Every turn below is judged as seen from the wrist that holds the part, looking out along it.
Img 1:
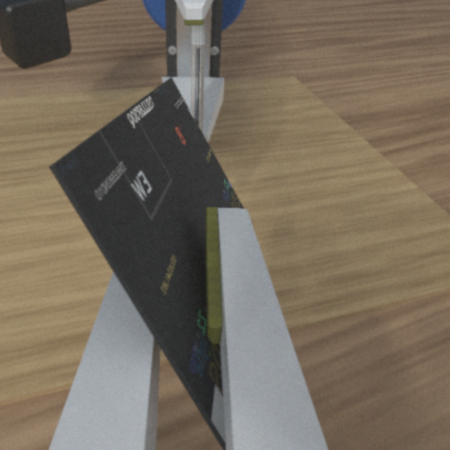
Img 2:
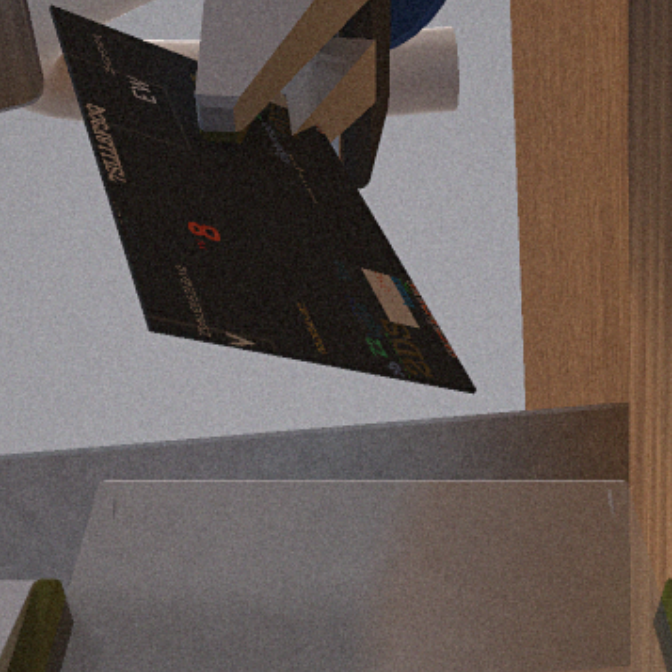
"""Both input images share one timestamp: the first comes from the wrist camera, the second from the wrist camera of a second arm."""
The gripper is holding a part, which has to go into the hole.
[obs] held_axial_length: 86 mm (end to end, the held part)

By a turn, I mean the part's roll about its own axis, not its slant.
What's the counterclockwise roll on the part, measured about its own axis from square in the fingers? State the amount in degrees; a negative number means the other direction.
29.6

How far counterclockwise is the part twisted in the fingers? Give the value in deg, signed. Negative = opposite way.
29.6
